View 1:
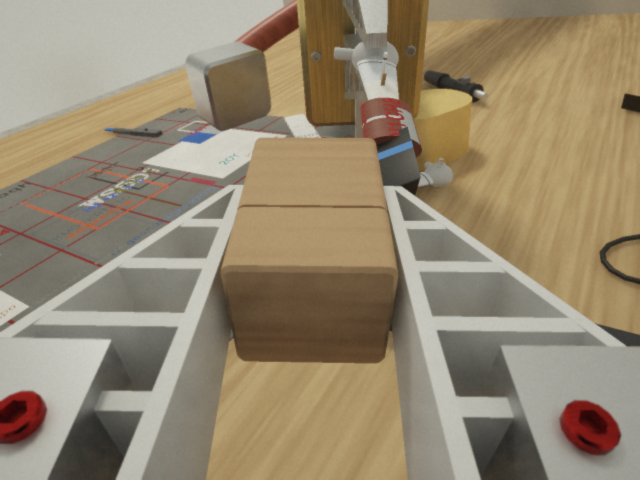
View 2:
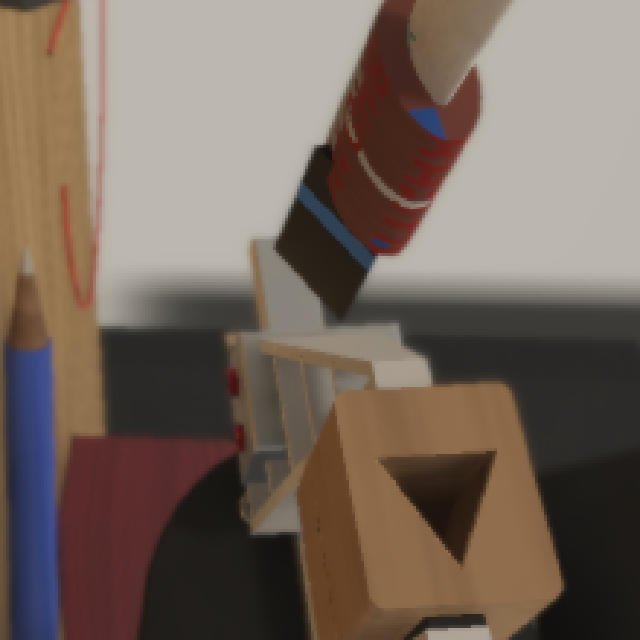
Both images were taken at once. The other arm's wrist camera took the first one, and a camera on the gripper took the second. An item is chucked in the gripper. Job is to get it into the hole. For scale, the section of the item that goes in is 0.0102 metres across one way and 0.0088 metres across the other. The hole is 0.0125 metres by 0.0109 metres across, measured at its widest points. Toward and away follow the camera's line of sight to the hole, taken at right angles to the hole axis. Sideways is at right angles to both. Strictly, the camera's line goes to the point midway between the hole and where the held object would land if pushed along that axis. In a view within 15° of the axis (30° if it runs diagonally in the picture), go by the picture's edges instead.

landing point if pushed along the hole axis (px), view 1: [410, 229]
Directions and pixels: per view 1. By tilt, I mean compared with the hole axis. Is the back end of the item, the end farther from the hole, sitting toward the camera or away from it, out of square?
Toward the camera
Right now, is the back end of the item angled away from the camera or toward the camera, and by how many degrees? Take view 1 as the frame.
Toward the camera, 3 degrees
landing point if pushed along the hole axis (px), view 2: [310, 316]
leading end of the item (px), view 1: [402, 195]
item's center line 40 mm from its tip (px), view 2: [428, 61]
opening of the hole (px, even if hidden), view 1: [315, 184]
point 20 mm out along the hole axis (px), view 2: [491, 424]
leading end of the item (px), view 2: [326, 270]
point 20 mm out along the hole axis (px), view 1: [317, 135]
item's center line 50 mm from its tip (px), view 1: [382, 94]
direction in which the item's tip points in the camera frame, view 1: [-0.02, 0.68, -0.73]
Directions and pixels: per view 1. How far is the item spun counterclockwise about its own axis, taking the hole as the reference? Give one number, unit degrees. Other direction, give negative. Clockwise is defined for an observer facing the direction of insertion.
5
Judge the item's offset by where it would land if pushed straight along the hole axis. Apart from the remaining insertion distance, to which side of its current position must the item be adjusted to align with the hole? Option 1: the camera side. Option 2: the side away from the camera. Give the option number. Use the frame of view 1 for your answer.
1
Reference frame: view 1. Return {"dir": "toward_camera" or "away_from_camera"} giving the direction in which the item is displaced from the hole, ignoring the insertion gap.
{"dir": "away_from_camera"}
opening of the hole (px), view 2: [443, 489]
